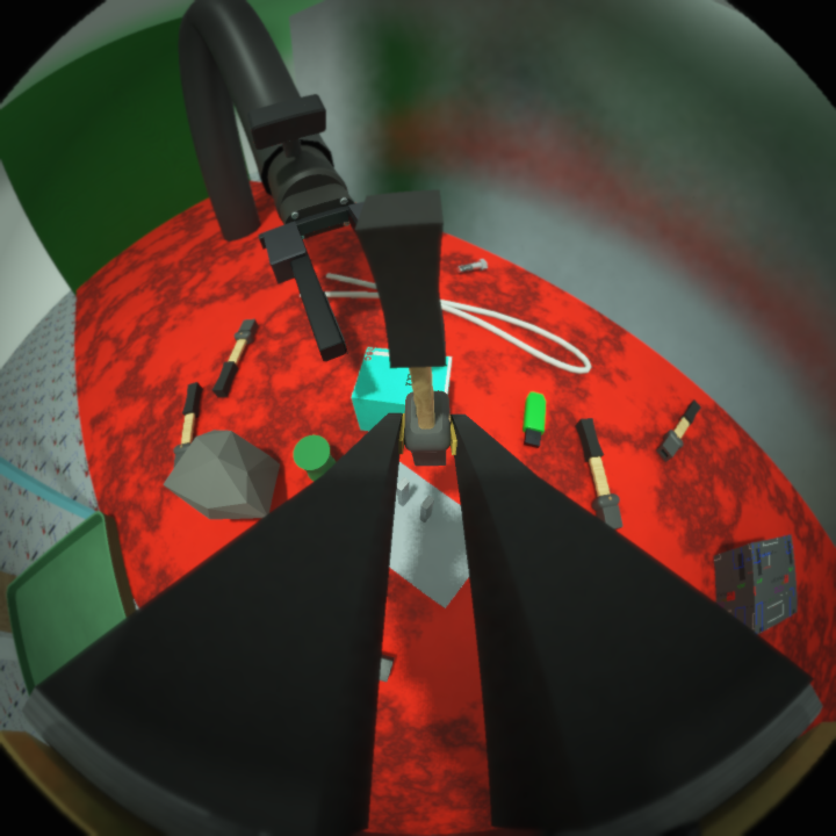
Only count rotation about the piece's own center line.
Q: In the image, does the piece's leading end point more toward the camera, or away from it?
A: away
